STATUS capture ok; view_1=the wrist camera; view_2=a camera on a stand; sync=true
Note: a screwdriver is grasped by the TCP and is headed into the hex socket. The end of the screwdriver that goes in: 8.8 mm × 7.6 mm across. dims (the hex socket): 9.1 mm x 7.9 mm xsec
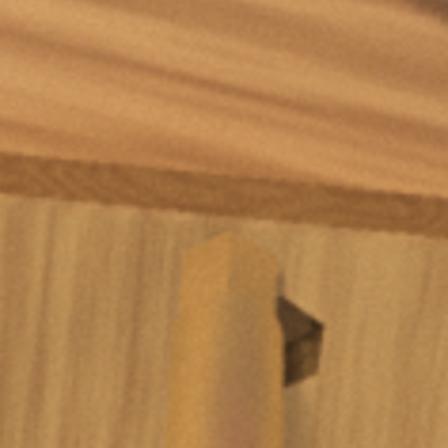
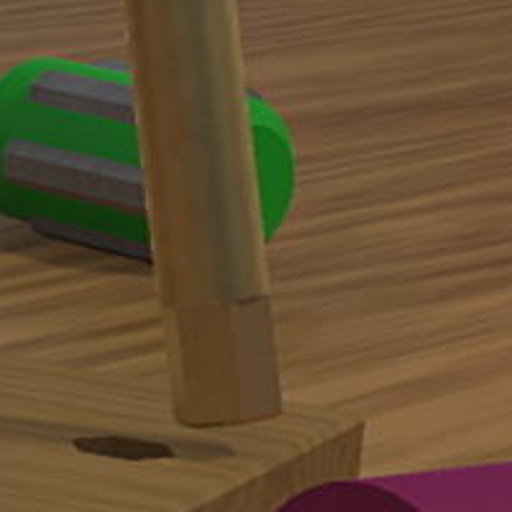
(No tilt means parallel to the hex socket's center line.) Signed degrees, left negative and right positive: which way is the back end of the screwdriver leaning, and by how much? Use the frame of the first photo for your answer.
-4°

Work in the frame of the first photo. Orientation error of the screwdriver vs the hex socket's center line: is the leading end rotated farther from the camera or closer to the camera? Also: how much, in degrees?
13° closer

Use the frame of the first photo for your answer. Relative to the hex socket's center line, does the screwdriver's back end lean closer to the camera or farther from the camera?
farther

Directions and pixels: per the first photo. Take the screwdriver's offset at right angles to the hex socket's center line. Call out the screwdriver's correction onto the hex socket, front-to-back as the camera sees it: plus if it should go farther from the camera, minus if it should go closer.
+8 mm

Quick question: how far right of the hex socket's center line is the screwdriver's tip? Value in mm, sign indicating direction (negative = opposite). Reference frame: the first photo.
-3

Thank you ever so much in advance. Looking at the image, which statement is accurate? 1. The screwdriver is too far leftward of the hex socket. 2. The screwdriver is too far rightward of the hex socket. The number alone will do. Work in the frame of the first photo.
1
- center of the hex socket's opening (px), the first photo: (274, 345)
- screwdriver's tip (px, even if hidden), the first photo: (229, 273)
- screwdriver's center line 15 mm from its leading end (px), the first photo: (226, 374)
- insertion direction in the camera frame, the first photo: [0.01, -0.37, 0.93]
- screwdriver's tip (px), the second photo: (229, 421)
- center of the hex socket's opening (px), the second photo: (123, 448)
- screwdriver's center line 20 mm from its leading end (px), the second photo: (199, 174)
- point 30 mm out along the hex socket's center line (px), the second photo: (159, 77)
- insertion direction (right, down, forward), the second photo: [-0.05, 0.98, 0.21]
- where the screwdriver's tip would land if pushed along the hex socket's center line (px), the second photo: (225, 452)
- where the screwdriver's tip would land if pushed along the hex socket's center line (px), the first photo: (228, 263)
